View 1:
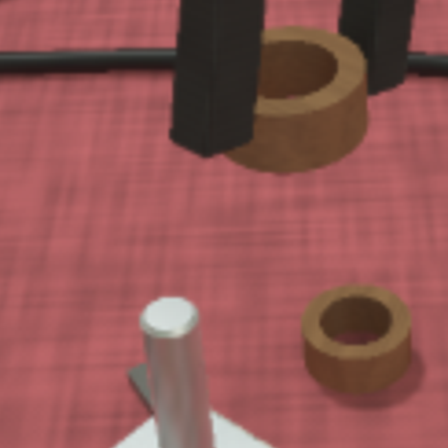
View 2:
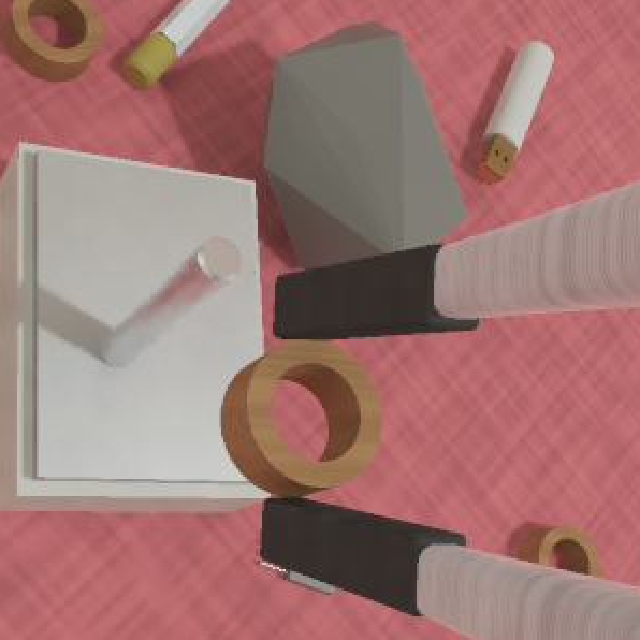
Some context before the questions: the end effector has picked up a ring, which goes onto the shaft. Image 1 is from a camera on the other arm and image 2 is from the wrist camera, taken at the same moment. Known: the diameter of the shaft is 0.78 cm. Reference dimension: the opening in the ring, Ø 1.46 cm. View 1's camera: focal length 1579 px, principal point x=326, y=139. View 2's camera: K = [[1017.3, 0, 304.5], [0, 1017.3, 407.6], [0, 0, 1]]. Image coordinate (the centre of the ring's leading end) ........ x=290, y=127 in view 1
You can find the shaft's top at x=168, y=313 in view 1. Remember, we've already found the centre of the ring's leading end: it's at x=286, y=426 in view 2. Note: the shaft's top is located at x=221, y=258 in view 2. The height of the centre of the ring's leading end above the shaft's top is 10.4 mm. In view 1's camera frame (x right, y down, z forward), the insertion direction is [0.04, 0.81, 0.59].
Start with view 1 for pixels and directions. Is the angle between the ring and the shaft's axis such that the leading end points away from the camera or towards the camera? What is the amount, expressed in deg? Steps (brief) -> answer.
If it were straight, the ring would be seen about 55° from end-on
It's seen about 55° from end-on
Its rear end leans 55 - 55 = 0°
Answer: 0°
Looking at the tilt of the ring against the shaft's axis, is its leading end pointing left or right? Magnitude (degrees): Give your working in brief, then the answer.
Leading end at x=290, y=127
10 mm back along its center line: x=285, y=67
If it were straight, that would be at x=286, y=67
The difference has a component of 0.9 px left
At about 7.36 px/mm, that's 0.9 / 7.36 = 0.1 mm
Its rear end leans asin(0.1 / 10) = 1° that way, so its leading end points right
Answer: right, 1°
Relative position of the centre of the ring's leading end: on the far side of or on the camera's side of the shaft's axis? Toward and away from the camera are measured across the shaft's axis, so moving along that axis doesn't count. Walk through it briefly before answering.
View 1: leading end at x=290, y=127, shaft at x=168, y=313
View 2: leading end at x=286, y=426, shaft at x=221, y=258
Let g be the gap along the axis, d the offset away from view 1's camera, and s the offset to the right in view 1
s ≈ 18.8 mm
In view 1 it looks 23.0 mm out along the axis: 0.75 g + 0.66 d - 0.04 s = 23.0
In view 2 it looks 25.2 mm across the axis (down is positive): 1.0 d + 0.06 s = 25.2
Solving: g = 10.5 mm, d = 24.1 mm
Answer: far side
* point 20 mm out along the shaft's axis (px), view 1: x=151, y=192
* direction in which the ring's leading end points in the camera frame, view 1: [0.06, 0.81, 0.59]
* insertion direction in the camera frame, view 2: [-0.46, 0.22, 0.86]
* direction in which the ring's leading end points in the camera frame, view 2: [-0.46, 0.23, 0.86]
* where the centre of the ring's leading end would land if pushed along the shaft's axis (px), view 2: x=257, y=439
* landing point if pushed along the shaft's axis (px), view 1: x=294, y=186
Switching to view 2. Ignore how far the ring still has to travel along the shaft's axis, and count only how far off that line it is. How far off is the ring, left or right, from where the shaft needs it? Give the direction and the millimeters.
6.9 mm right
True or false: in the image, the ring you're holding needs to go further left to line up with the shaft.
True
